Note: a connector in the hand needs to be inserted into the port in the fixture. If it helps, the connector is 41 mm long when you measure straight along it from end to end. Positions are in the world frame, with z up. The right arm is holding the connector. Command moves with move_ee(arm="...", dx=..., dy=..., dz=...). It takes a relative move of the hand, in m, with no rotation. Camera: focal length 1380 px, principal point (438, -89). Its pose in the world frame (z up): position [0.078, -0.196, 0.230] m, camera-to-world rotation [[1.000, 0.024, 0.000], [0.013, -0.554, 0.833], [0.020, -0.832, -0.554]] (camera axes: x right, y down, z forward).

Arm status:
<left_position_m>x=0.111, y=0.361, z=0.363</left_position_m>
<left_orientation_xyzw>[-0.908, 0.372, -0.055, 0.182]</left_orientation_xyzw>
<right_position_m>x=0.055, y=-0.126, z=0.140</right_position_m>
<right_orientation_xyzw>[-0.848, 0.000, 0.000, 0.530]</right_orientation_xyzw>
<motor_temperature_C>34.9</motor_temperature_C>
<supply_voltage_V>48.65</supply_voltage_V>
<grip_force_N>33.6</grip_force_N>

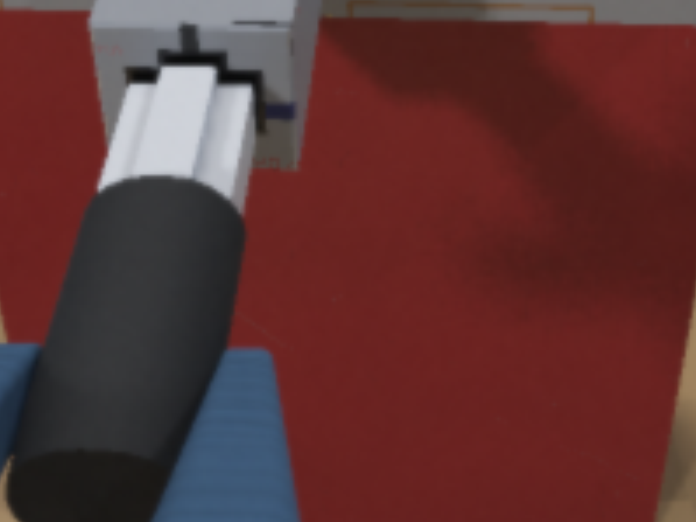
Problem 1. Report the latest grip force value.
33.6 N
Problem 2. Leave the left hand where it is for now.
move_ee(arm="left", dx=0.000, dy=0.000, dz=0.000)
